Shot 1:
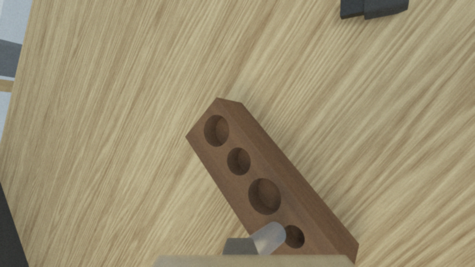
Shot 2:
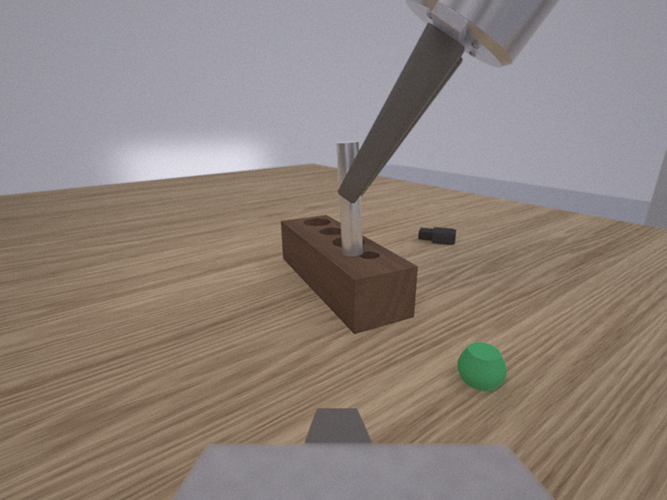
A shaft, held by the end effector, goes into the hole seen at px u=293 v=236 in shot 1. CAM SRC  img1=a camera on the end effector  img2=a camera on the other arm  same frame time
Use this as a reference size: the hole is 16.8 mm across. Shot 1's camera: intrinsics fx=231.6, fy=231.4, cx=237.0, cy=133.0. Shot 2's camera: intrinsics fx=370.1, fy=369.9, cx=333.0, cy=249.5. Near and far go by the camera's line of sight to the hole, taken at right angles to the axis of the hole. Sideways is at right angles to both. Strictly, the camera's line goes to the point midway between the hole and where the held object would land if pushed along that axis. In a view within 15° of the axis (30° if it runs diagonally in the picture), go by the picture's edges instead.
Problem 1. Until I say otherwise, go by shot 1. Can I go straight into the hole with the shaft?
No. Tilt the shaft's tail end 3° right, pivoting on its leading end. Shift the shaft 10.1 mm right and 8.6 mm towards the camera. Then push it straight in.
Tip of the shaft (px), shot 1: (275, 232)
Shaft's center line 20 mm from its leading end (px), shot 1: (262, 242)
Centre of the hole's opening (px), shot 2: (368, 255)
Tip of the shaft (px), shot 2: (352, 252)
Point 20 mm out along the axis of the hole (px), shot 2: (369, 230)
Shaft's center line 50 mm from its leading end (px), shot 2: (349, 190)
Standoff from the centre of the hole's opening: 0.6 mm
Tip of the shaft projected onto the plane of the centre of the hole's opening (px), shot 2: (352, 253)
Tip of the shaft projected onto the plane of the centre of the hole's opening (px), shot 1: (276, 232)
